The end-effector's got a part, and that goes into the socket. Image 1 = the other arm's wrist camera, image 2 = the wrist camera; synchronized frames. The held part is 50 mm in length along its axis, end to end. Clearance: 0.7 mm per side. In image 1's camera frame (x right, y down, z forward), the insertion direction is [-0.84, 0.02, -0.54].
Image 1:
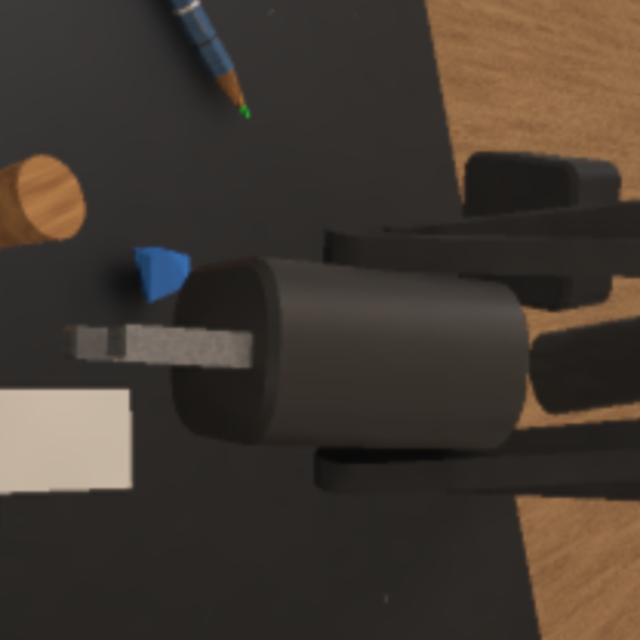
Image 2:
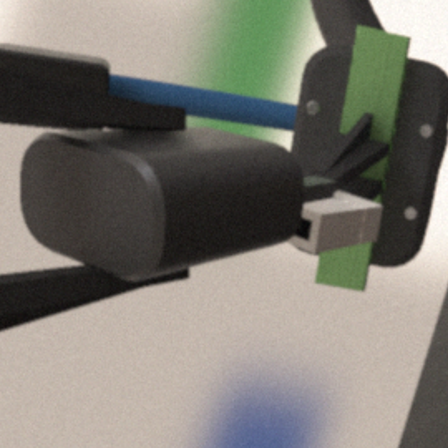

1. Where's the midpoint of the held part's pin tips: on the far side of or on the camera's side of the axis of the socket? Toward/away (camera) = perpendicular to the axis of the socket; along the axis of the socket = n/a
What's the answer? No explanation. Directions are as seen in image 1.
far side
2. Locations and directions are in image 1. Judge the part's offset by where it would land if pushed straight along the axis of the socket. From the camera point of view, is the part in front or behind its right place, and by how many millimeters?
Behind, 6.5 mm
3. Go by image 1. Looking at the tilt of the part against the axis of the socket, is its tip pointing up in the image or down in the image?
up
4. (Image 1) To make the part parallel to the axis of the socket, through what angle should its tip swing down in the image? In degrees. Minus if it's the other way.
2
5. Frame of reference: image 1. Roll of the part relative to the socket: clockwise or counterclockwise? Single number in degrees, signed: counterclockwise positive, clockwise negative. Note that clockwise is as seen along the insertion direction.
3
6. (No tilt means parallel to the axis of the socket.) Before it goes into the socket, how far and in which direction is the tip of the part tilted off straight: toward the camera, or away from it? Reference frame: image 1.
2° toward the camera
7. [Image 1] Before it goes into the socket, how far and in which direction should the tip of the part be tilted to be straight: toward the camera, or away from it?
2° away from the camera
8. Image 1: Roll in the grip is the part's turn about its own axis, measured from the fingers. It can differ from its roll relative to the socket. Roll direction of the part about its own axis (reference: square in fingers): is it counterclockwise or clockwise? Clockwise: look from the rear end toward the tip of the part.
clockwise
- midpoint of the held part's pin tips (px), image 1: (88, 342)
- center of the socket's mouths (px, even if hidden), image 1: (95, 437)
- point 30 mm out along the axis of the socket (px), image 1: (345, 433)
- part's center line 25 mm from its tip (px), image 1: (290, 354)
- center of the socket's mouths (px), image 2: (266, 214)
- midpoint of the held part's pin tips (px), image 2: (289, 177)
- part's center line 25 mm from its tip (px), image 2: (203, 189)
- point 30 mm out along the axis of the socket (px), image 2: (155, 228)
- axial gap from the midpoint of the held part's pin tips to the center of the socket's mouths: 0.7 mm
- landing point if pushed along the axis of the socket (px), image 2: (291, 177)
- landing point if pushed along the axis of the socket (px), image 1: (82, 342)
